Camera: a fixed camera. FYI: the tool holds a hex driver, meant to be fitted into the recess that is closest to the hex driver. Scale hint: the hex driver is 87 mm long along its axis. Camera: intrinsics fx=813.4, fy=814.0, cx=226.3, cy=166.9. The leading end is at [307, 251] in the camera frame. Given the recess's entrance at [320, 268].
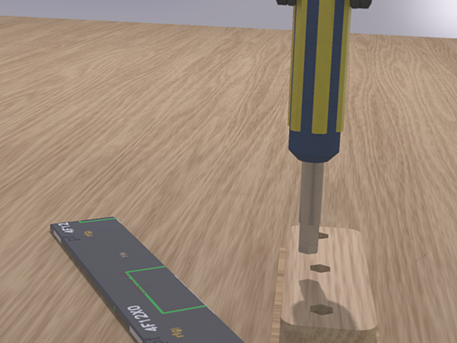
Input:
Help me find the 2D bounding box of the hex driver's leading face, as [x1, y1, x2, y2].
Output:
[299, 248, 316, 254]
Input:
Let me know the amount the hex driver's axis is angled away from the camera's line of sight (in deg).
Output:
70 degrees
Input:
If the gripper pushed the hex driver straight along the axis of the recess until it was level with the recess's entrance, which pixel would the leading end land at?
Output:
[306, 276]
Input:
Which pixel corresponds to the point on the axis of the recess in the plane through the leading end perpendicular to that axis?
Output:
[322, 243]
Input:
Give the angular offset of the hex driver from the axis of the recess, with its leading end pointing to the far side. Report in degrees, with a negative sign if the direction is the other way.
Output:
-1
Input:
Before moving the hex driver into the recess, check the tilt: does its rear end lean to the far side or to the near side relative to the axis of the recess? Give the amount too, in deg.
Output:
far side, 1 degree
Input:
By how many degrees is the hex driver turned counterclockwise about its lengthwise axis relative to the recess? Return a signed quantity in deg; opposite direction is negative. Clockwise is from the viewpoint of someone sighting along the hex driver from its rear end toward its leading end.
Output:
1
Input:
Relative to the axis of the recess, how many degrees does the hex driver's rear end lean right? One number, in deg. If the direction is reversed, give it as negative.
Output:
0
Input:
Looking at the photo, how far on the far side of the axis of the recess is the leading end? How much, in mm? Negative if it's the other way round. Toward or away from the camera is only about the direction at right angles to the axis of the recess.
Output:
-7.9
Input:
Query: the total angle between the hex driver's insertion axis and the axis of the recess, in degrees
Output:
1 degree
